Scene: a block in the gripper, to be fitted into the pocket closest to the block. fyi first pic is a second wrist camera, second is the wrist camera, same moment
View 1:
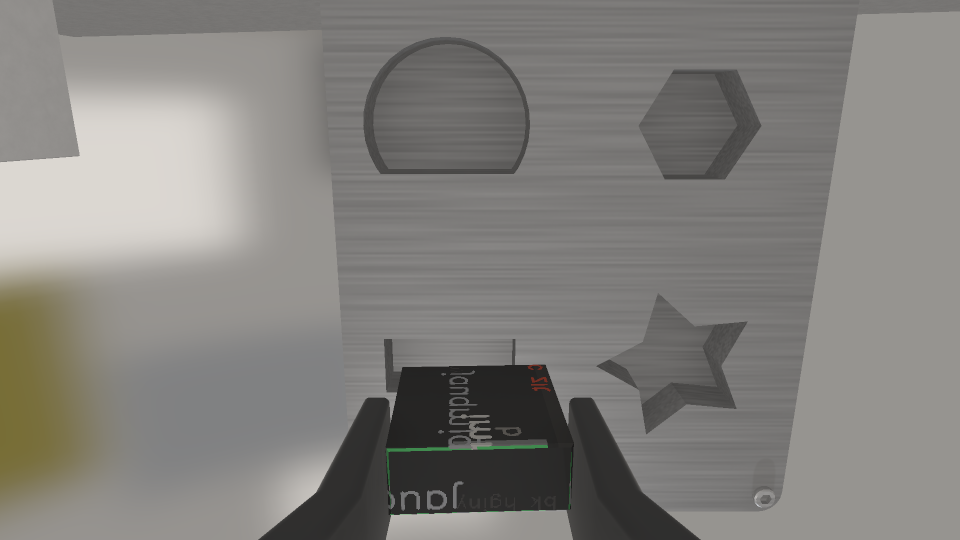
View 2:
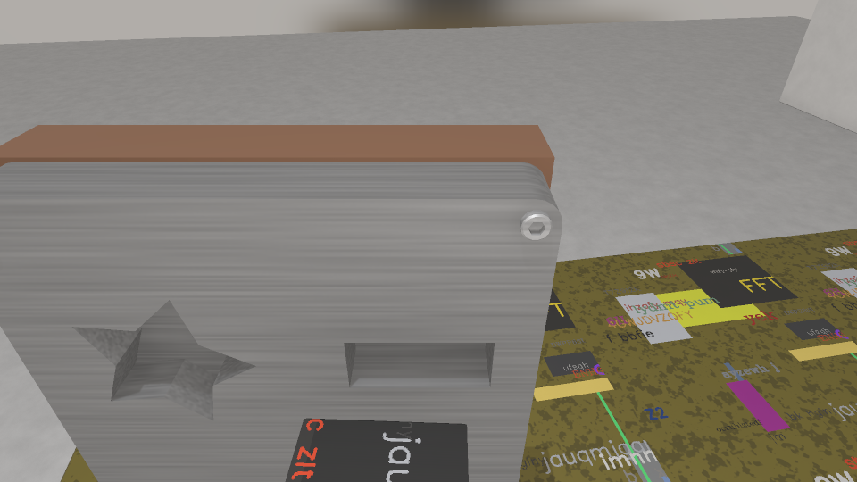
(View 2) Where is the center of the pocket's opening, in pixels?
[419, 366]
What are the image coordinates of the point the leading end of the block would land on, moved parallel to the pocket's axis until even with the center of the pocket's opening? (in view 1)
[474, 358]
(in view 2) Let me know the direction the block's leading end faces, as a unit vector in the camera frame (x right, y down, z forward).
[0.04, -0.54, 0.84]
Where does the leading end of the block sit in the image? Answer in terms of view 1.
[474, 391]
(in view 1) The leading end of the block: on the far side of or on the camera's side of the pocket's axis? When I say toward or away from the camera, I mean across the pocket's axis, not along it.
Camera's side
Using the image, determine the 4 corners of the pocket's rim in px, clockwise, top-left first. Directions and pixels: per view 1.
[383, 338], [515, 338], [514, 392], [386, 392]
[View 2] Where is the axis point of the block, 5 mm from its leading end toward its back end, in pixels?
[384, 462]
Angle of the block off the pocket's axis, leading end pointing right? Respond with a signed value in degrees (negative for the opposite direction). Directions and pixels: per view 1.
-2.4
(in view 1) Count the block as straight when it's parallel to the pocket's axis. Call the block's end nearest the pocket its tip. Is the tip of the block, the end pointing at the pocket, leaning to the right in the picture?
No
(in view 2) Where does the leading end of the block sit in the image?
[386, 440]
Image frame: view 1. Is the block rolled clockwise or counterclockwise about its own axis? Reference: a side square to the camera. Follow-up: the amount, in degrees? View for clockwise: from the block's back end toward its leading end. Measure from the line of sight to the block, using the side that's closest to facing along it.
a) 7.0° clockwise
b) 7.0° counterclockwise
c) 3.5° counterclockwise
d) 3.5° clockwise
d
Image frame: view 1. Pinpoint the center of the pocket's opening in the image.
[450, 366]
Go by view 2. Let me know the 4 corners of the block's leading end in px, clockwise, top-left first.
[307, 418], [464, 423], [461, 461], [315, 455]
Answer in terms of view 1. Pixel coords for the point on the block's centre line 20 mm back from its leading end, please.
[477, 439]
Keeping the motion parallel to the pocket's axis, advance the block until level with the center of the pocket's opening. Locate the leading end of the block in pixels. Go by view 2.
[392, 372]
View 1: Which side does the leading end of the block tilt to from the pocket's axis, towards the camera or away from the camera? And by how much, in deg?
0.0°
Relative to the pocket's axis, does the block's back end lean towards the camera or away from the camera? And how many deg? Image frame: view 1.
0.0°
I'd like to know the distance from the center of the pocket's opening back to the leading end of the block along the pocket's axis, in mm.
18.6
